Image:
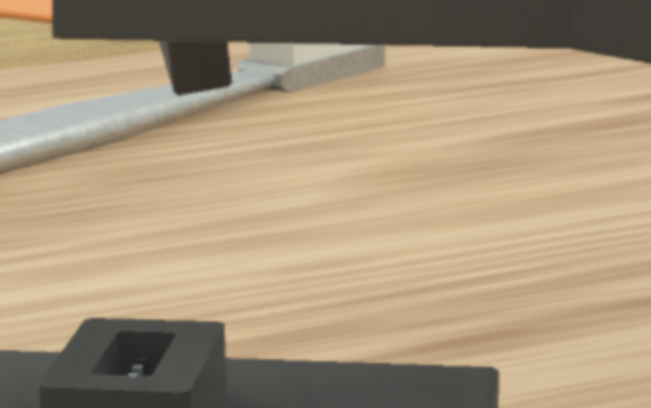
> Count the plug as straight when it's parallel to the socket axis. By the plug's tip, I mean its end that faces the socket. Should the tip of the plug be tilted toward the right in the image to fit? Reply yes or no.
no
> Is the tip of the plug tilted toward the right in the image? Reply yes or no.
yes
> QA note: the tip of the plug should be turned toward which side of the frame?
Left
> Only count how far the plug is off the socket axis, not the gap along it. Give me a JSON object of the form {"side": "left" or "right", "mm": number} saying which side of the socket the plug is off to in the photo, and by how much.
{"side": "right", "mm": 5.3}
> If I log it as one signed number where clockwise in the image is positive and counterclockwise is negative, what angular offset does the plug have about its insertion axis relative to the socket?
-17°
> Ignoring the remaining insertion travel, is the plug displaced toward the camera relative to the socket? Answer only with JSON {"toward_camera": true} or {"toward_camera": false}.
{"toward_camera": true}
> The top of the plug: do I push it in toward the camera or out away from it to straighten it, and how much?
Out away from the camera, 17 degrees
